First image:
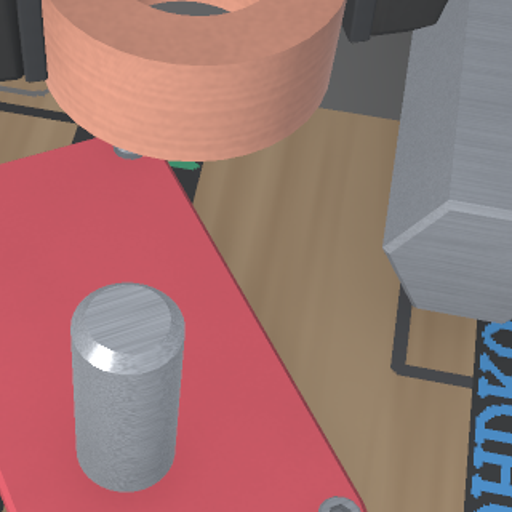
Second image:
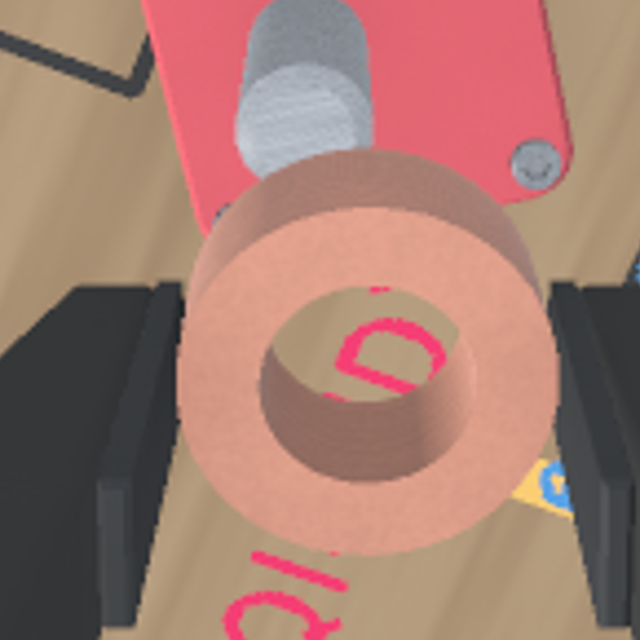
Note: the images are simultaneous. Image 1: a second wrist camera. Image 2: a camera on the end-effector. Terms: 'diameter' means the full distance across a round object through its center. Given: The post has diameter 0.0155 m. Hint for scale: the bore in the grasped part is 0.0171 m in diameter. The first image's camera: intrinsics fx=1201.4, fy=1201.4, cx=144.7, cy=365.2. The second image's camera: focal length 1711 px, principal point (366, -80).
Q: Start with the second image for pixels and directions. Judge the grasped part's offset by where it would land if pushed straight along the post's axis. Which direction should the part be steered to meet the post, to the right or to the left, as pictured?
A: It should be steered to the left.
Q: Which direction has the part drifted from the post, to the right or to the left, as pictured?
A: It has drifted to the right.
